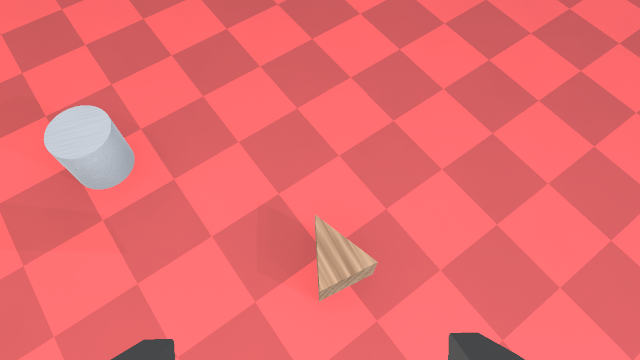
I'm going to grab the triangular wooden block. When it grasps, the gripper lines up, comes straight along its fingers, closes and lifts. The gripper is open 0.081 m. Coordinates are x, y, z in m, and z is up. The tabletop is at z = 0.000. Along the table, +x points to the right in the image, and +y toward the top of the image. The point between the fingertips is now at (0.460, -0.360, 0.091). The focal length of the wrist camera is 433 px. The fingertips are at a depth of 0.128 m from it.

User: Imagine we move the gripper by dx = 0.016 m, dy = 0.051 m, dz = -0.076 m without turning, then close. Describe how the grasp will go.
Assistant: It's held firmly, and lifts cleanly.

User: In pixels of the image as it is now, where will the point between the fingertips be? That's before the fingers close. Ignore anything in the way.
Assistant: (345, 265)
